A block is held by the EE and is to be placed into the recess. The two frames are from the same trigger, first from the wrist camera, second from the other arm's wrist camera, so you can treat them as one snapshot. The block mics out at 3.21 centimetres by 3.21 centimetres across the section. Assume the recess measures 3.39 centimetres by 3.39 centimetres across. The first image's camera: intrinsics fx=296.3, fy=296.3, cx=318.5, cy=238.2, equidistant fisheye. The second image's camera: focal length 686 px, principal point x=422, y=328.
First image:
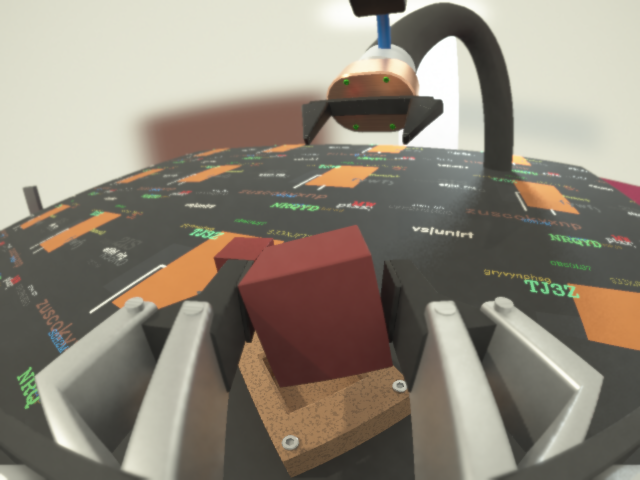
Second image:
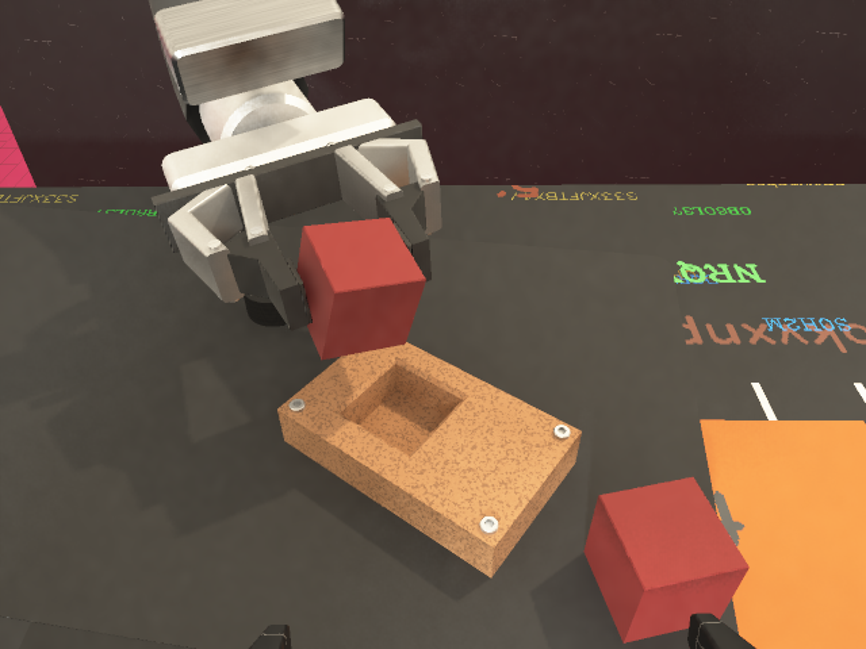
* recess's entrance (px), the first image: x=309, y=366
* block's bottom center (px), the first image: x=334, y=347
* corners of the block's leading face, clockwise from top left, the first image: x=293, y=330, x=375, y=313, x=391, y=366, x=281, y=387
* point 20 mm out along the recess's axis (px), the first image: x=305, y=334
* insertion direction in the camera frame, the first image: [0.07, 0.90, 0.43]
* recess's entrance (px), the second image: x=401, y=403
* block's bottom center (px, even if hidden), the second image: x=348, y=319
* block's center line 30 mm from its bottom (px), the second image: x=362, y=260
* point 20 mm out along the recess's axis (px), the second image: x=399, y=366
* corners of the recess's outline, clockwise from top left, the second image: x=339, y=410, x=395, y=360, x=463, y=396, x=409, y=452
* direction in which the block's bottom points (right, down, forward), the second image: [-0.23, 0.66, 0.71]
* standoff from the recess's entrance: 31.9 mm
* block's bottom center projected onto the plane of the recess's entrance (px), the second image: x=355, y=380
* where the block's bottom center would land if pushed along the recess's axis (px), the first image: x=338, y=400
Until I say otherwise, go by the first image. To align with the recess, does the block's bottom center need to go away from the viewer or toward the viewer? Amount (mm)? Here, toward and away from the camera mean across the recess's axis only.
away, 19.9 mm
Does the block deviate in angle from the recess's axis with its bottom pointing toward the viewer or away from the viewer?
toward
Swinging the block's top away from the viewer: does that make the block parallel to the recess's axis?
no
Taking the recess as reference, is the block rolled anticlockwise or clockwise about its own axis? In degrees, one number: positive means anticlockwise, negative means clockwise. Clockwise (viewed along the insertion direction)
-28
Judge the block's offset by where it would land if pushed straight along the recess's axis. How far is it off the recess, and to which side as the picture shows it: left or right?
10.0 mm to the right
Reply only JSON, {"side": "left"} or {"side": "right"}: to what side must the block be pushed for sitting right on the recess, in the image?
{"side": "left"}
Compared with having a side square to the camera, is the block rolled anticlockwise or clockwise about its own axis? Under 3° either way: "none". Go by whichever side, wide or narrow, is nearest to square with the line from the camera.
clockwise
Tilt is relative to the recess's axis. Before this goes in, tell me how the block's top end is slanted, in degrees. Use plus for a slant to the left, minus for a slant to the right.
+10°
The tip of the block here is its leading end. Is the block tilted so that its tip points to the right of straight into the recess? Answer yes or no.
yes
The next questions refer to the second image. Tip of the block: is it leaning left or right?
Left.
